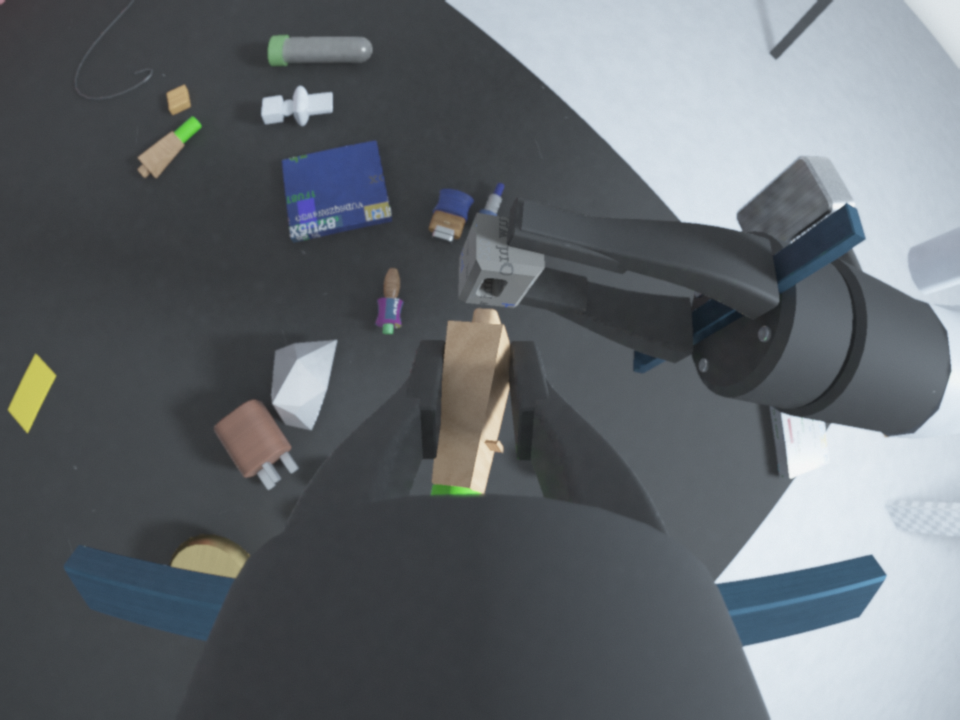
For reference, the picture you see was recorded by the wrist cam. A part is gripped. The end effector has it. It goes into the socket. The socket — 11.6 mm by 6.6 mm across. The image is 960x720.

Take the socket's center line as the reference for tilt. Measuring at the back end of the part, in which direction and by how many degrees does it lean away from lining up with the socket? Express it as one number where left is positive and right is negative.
+9°
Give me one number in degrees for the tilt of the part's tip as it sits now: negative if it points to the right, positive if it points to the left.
-9°
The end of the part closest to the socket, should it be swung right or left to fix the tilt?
It should be swung left.
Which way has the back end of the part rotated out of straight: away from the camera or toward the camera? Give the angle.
Toward the camera, 3°
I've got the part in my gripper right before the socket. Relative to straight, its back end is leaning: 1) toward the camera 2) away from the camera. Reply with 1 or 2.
1
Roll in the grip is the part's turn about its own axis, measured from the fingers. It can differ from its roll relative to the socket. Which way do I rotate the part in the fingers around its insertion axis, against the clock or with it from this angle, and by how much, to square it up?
With the clock, 11°
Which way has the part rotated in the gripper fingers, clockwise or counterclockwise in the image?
Counterclockwise
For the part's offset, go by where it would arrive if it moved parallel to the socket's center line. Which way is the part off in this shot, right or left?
It's off to the left.
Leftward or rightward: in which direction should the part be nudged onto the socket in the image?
Rightward
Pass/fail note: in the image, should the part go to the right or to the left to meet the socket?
To the right
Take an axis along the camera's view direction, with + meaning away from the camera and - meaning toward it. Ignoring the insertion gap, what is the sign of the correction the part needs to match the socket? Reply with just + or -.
+
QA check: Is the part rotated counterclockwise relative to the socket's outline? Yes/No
Yes
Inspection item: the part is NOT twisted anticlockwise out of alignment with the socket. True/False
False
